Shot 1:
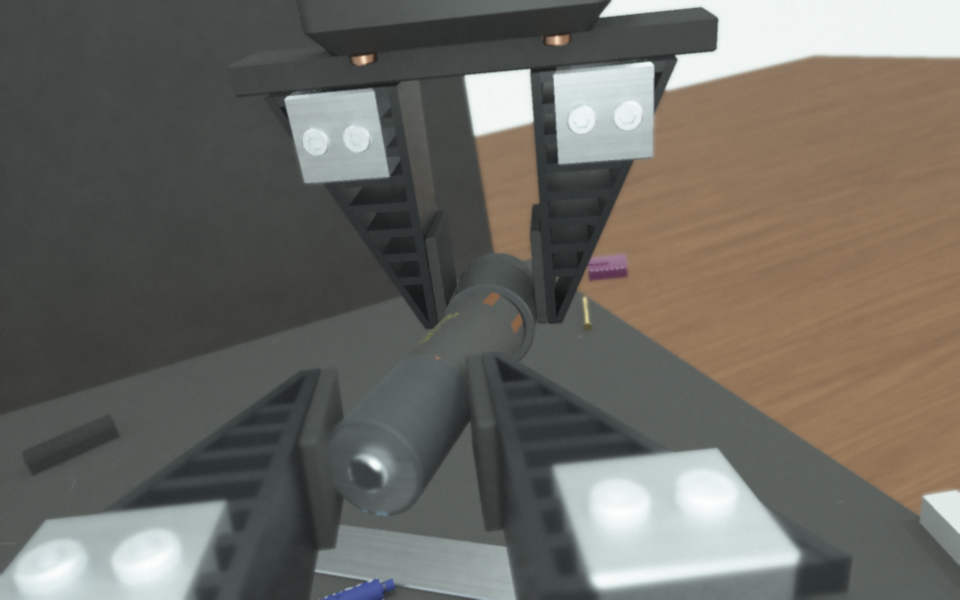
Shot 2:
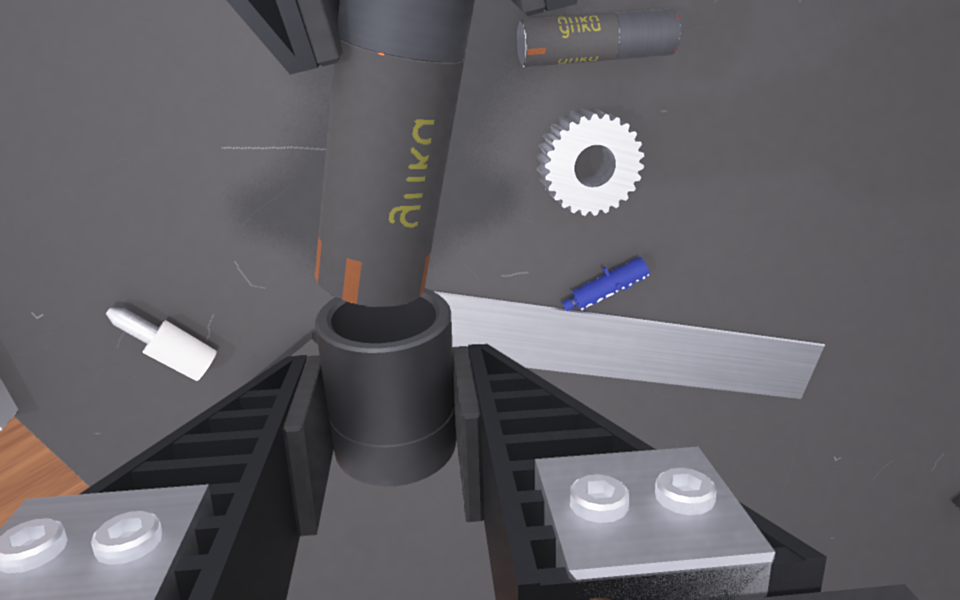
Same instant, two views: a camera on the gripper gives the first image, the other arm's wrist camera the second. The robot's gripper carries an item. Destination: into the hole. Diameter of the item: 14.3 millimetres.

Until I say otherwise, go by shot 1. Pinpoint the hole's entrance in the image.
(488, 329)

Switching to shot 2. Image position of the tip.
(370, 281)

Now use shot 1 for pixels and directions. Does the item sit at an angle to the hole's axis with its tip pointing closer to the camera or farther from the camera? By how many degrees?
closer, 4°

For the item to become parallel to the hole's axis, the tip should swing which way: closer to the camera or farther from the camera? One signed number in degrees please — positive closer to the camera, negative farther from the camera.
-4

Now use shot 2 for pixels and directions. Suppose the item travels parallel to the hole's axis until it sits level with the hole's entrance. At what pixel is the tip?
(375, 326)

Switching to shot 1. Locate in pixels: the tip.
(488, 325)

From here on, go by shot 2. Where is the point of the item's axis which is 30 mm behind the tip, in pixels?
(401, 44)

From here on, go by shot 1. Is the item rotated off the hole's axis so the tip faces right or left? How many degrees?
right, 11°

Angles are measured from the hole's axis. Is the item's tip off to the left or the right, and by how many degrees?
The right, 11°

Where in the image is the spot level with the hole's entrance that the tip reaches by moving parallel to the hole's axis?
(491, 313)

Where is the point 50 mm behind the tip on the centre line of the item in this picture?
(370, 470)

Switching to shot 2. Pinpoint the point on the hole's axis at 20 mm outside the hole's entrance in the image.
(370, 176)

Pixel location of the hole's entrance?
(383, 313)

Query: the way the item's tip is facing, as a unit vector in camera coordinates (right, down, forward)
[-0.19, 0.87, 0.46]

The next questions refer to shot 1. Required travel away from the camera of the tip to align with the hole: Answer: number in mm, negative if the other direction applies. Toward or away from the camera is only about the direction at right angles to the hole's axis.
4

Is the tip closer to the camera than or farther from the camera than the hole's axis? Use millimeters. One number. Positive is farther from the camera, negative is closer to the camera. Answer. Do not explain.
-4

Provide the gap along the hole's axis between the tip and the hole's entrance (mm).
7 mm

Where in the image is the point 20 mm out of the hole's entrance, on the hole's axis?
(476, 371)
